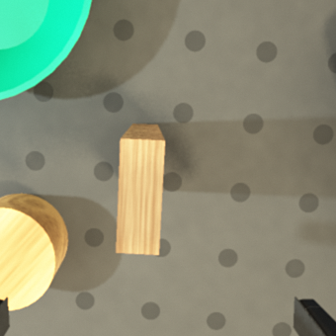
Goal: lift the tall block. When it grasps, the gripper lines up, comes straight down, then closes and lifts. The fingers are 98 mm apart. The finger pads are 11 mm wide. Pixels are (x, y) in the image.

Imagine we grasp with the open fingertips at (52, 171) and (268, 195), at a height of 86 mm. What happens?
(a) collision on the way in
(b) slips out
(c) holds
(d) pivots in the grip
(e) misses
c
